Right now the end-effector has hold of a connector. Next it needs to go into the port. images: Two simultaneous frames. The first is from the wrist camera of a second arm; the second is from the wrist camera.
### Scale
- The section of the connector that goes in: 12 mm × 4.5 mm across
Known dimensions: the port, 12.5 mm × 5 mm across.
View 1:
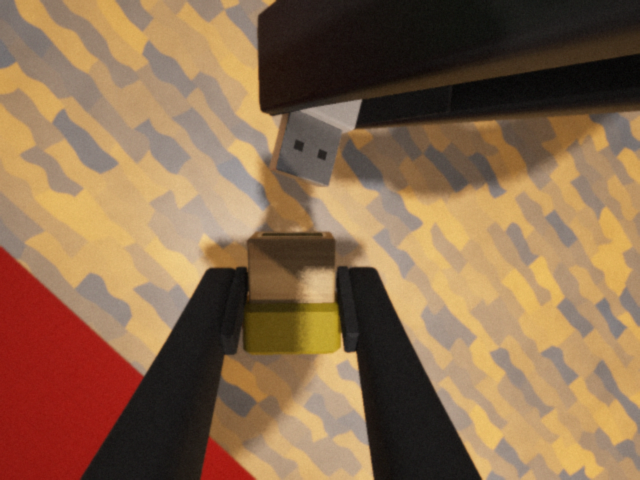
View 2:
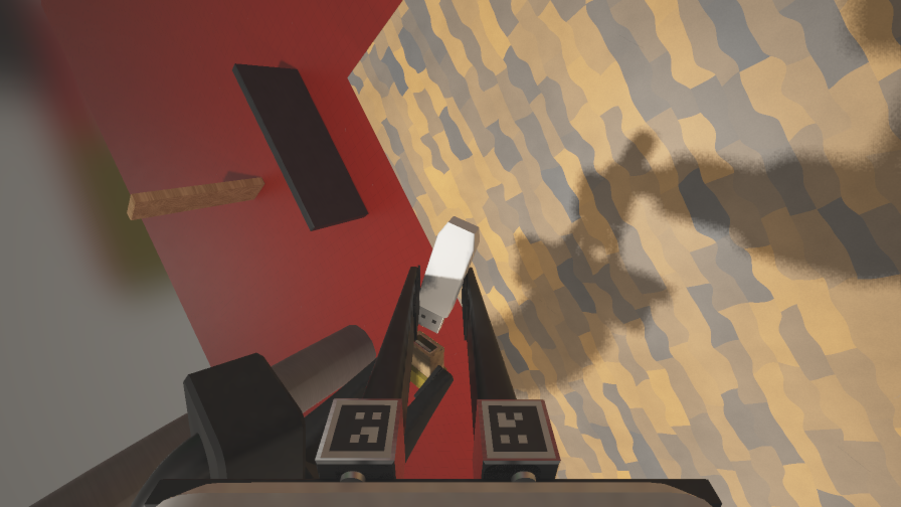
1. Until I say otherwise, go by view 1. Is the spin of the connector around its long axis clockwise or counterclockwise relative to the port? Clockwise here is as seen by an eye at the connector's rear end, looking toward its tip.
Counterclockwise
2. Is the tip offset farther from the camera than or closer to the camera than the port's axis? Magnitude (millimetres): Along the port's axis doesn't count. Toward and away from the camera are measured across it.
Farther, 0.6 mm
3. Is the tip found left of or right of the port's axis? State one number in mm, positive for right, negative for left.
1.4
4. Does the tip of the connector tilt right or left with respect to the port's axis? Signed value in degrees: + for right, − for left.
-14
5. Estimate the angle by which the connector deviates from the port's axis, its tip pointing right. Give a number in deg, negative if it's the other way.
-14
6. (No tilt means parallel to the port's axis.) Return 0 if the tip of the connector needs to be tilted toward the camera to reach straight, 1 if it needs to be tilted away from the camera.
1
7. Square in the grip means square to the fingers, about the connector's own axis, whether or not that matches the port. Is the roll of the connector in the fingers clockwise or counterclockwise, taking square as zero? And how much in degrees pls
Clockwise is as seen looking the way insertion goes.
Clockwise, 21 degrees
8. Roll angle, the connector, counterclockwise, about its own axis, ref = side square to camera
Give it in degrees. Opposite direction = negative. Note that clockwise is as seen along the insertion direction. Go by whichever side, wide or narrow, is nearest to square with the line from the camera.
23
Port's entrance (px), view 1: (292, 234)
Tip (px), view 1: (299, 179)
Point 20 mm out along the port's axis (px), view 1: (291, 134)
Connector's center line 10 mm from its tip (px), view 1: (311, 130)
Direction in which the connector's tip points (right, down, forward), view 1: [-0.24, 0.97, 0.03]
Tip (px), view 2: (427, 325)
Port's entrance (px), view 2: (424, 343)
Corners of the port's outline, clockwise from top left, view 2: (411, 339), (419, 334), (437, 347), (429, 352)
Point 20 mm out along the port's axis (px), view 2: (424, 308)
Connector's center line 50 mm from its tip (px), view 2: (460, 233)
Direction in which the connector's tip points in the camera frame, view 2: [-0.29, 0.79, 0.54]
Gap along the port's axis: 11.4 mm
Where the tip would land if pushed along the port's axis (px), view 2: (427, 344)
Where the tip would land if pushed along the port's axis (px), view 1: (299, 234)
